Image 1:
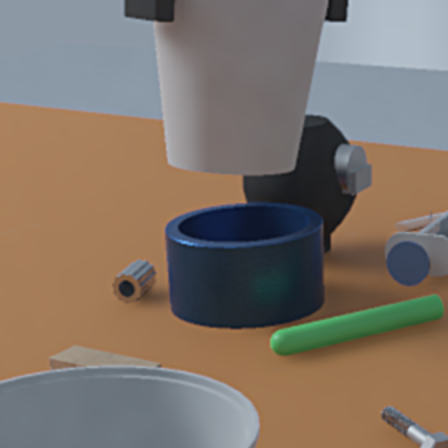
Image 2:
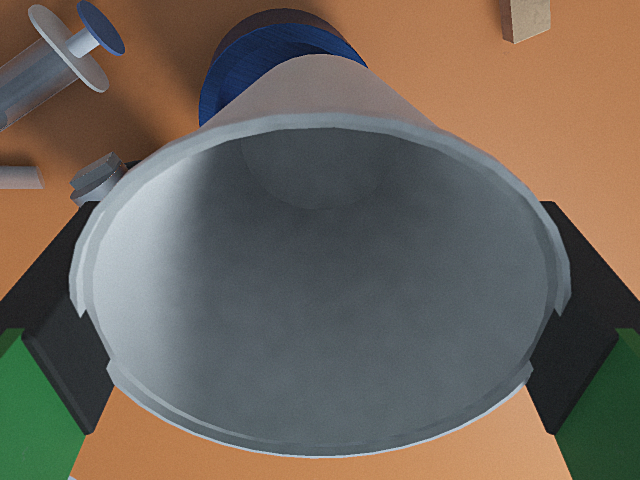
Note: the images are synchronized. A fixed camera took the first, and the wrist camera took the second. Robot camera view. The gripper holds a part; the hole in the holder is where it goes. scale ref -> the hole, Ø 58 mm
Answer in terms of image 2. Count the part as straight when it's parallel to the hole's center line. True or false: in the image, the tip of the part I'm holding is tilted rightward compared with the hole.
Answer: True

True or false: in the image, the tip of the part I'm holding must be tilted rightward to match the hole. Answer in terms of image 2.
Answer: False

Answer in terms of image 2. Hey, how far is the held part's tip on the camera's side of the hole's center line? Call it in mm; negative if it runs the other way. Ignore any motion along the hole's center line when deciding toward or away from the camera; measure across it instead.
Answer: 2

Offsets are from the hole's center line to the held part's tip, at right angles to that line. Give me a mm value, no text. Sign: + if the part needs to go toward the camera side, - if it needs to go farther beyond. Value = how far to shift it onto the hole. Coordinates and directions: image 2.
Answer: -2
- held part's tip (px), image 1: [231, 164]
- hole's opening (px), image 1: [243, 223]
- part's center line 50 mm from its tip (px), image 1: [237, 39]
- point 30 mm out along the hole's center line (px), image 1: [240, 154]
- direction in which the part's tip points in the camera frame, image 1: [-0.04, 0.91, 0.41]
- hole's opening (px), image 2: [291, 124]
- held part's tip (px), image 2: [320, 141]
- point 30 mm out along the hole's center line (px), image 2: [298, 157]
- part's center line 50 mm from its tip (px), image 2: [320, 230]
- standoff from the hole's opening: 28 mm
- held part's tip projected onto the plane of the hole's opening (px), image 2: [310, 112]
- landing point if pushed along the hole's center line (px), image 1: [234, 228]
